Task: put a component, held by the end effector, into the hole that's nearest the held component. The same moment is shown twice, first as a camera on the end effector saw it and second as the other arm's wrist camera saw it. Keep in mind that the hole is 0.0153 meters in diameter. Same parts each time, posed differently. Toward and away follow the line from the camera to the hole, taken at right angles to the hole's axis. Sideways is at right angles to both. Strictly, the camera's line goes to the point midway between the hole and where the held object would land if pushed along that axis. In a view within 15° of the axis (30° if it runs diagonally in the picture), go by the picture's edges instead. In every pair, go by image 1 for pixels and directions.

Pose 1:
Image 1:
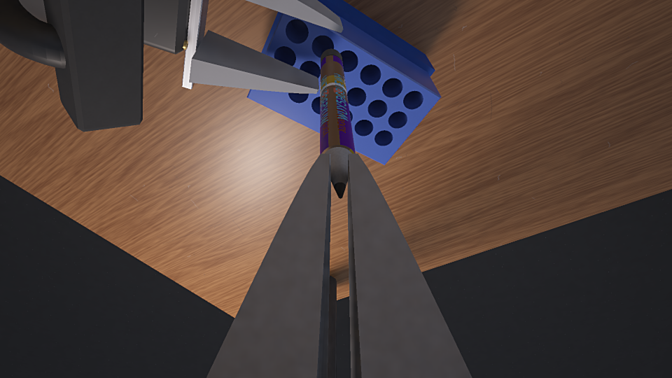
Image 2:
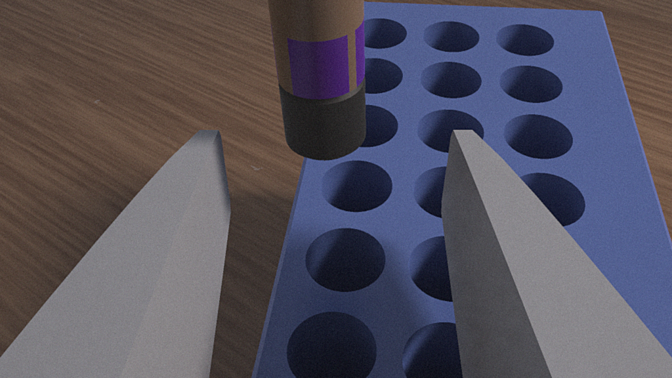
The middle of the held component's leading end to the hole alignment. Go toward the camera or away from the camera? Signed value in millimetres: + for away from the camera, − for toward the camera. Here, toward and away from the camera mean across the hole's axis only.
1.1

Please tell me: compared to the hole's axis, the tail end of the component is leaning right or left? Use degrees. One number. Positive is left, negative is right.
-2

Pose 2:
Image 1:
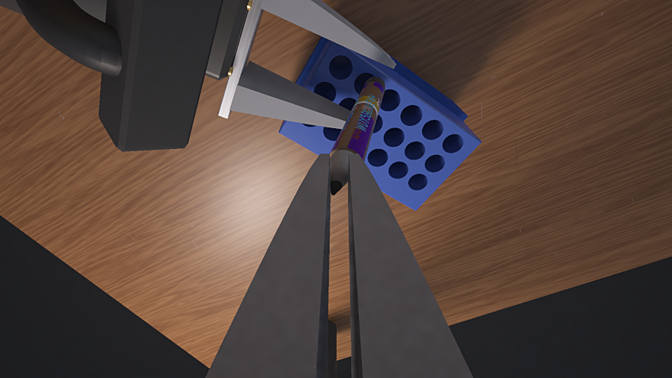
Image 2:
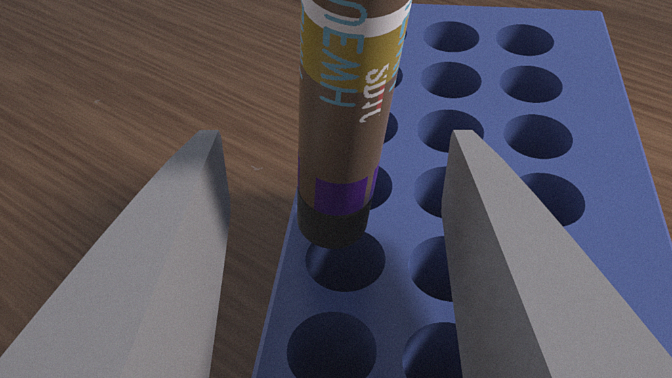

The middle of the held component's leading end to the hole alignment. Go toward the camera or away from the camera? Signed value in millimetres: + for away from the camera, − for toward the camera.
-2.2

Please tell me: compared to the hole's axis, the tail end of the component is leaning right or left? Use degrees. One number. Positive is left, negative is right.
11

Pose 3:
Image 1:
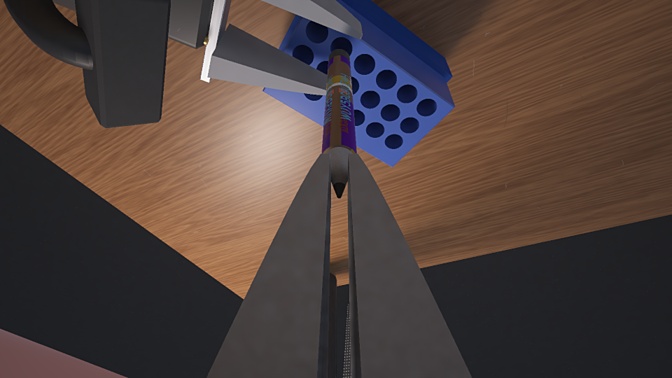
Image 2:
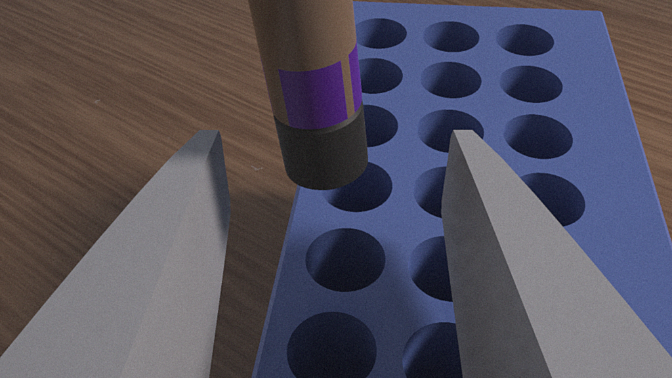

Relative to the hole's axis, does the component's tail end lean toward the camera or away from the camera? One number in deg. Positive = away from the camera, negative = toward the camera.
-4

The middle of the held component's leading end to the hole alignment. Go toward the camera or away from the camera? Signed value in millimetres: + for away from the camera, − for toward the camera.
2.5

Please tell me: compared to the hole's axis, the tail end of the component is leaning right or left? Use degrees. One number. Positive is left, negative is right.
-4
